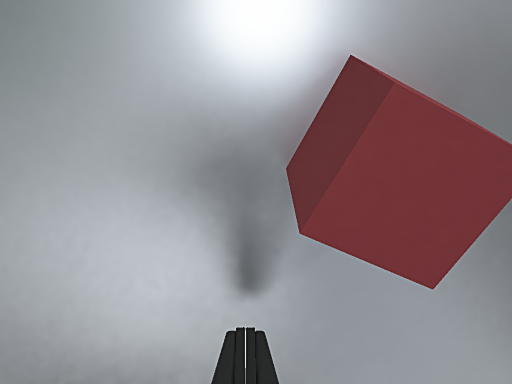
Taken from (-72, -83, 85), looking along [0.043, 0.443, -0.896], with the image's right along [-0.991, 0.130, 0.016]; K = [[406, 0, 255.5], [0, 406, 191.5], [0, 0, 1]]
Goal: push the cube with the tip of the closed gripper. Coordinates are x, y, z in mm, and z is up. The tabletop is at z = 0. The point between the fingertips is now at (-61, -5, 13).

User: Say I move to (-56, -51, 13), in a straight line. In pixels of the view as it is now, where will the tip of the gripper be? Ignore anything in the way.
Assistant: (190, 184)

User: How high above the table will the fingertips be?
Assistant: 13 mm

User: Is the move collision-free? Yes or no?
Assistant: Yes
